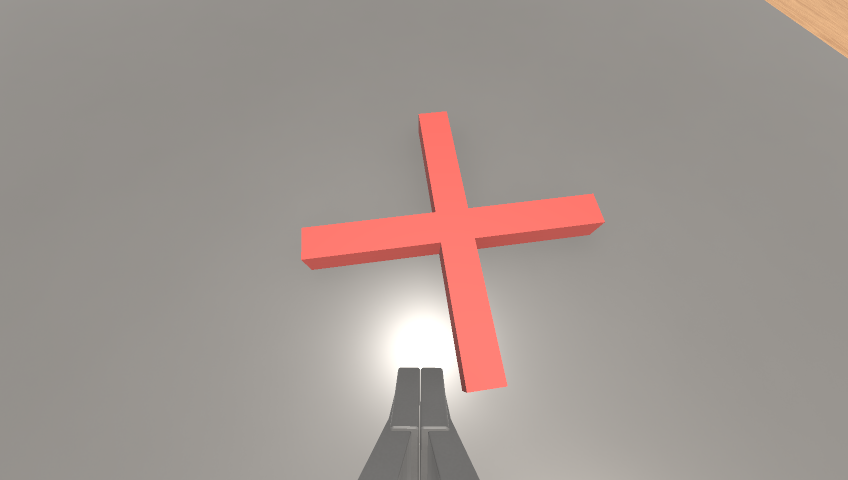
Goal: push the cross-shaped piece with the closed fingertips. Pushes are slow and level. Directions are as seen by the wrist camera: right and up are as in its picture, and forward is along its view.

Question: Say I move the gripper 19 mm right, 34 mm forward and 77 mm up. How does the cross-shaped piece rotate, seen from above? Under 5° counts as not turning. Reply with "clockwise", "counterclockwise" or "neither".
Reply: neither

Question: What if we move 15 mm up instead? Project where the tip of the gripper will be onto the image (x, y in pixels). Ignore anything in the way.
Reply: [420, 356]
